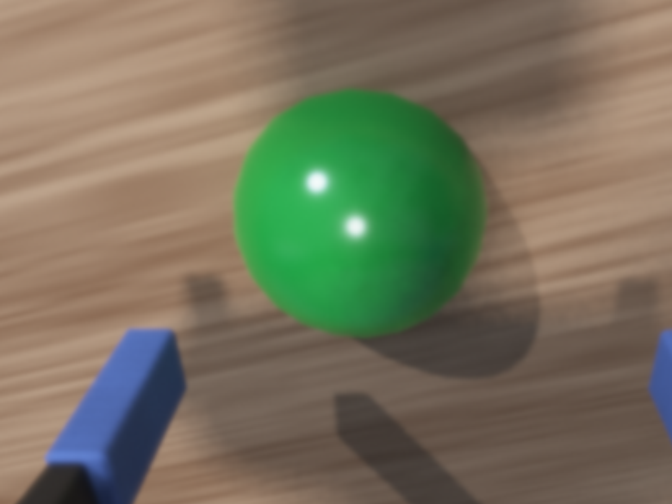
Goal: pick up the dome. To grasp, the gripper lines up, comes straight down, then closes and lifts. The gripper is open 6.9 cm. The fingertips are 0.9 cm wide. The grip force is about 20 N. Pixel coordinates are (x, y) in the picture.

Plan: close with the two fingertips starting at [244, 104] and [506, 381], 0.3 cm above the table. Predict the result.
It's held firmly, and lifts cleanly.
